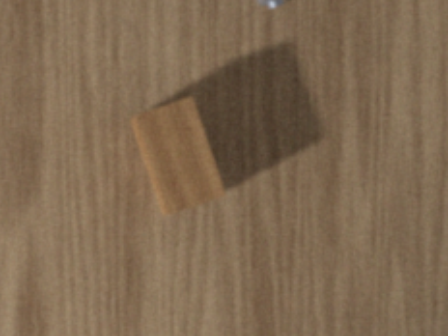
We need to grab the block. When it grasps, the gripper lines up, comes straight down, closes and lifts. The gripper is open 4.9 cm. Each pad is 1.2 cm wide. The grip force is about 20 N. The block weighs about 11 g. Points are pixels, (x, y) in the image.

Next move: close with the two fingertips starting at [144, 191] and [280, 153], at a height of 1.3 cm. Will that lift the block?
Yes
